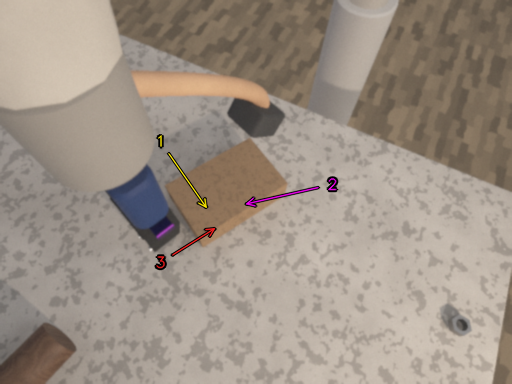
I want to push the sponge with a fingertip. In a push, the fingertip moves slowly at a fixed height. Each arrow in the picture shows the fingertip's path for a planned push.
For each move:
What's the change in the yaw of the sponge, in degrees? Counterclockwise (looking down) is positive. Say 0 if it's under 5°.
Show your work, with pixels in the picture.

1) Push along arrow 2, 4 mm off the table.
Center of mass: (227, 190)
Path: (318, 187) to (246, 203)
Looking along the push, its line passes 15 mm left of the center of mass.
Pushing on the left turns it clockwise.
Answer: -13
